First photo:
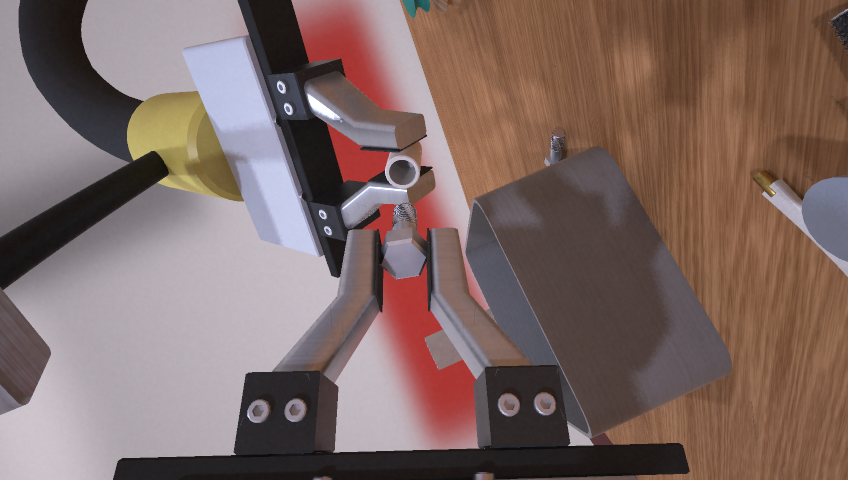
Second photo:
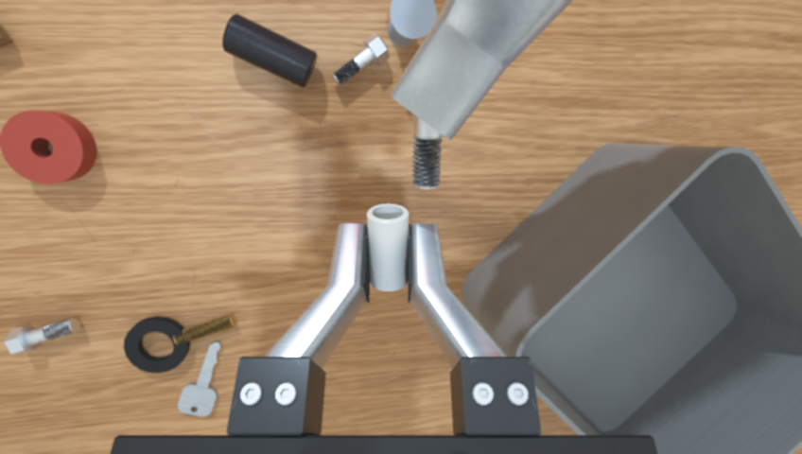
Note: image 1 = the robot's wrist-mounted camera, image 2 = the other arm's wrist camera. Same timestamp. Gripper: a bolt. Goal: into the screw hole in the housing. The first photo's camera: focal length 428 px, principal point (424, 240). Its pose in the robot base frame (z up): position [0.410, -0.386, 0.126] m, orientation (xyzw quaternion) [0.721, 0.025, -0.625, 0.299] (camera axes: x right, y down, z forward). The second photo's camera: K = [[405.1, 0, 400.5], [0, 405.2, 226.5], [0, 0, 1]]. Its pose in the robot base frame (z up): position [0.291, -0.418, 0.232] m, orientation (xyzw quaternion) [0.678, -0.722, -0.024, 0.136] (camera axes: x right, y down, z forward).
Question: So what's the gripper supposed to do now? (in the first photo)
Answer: Tilt the bolt's rear end 3° to the left, pivoting on its leading end. Shift the bolt 3.2 mm to the left and 10.3 mm toward the viewer. Then guide it straight in.
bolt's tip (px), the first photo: (405, 212)
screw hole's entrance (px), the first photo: (402, 172)
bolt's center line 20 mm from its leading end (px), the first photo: (404, 241)
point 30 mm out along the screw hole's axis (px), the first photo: (394, 211)
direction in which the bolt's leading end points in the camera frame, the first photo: [-0.02, -0.50, 0.87]
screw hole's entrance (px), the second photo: (387, 212)
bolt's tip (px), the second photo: (425, 184)
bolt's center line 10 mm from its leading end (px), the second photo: (427, 149)
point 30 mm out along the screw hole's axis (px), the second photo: (386, 106)
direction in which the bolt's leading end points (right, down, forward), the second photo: [-0.01, 0.90, 0.43]
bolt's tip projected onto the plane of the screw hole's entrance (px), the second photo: (425, 213)
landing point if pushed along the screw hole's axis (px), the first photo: (406, 201)
